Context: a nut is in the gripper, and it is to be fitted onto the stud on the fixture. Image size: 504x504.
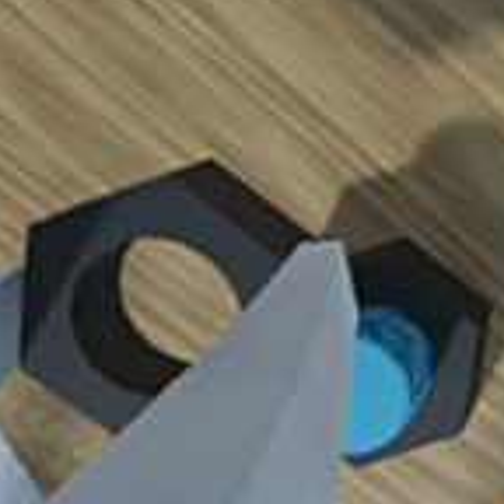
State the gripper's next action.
Move the nut 11 mm right and 16 mm down in the image. Then guide it straight on.
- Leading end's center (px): [200, 289]
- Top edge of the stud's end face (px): [339, 337]
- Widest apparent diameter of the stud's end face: 123 px
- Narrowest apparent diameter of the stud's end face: 112 px
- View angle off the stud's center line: 22°
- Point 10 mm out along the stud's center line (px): [323, 420]
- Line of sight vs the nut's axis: 22°
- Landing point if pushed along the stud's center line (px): [239, 263]
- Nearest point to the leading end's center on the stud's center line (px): [315, 430]
